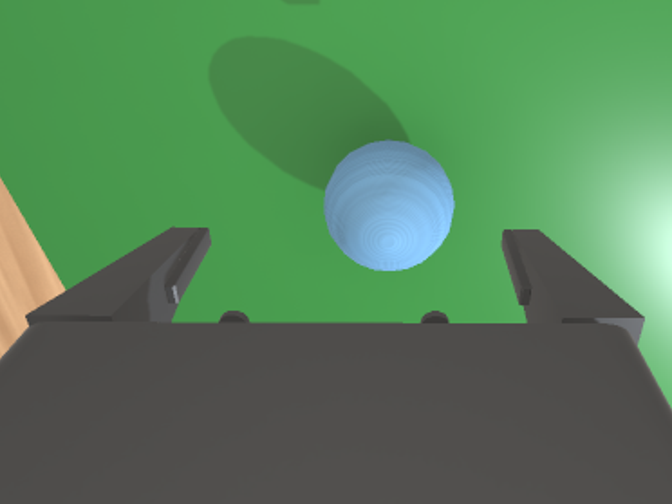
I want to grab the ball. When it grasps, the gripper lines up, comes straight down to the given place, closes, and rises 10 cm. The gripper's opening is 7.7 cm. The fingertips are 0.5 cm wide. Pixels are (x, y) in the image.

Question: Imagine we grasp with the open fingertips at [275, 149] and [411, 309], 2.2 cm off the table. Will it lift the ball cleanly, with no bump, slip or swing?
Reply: No
